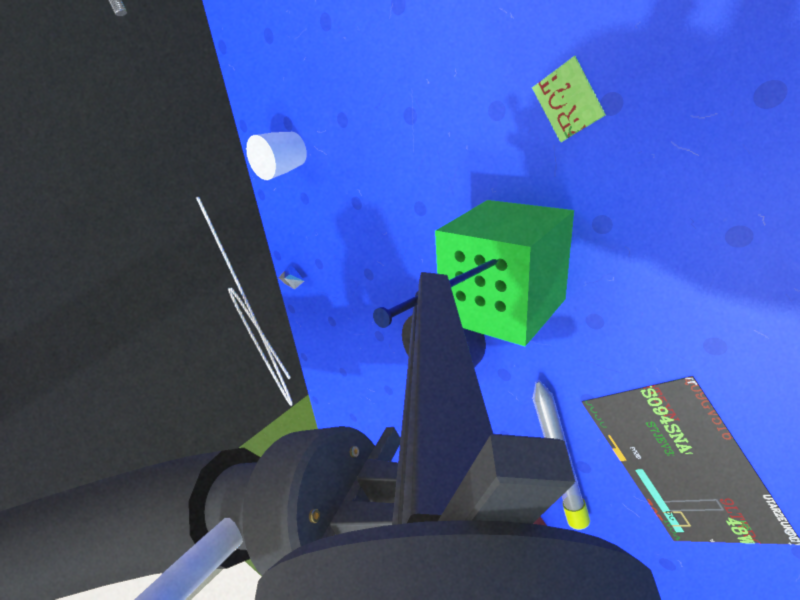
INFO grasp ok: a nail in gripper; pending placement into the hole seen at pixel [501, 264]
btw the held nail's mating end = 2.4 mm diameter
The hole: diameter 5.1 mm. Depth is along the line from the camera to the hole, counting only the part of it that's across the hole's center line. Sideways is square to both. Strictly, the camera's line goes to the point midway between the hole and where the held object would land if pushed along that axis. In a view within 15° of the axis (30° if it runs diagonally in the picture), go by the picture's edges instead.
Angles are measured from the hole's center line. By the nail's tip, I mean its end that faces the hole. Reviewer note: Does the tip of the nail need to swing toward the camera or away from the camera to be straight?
The tip needs to swing 8° toward the camera.

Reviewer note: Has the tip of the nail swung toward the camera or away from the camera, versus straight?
The tip has swung 8° away from the camera.

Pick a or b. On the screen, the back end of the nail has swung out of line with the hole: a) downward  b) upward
b

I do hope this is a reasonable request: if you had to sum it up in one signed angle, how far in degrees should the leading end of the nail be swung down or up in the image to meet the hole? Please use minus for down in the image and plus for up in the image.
+6°

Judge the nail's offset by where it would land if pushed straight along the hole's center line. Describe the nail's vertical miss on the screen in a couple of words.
Too far up

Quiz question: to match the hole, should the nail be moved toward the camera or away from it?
Away from it
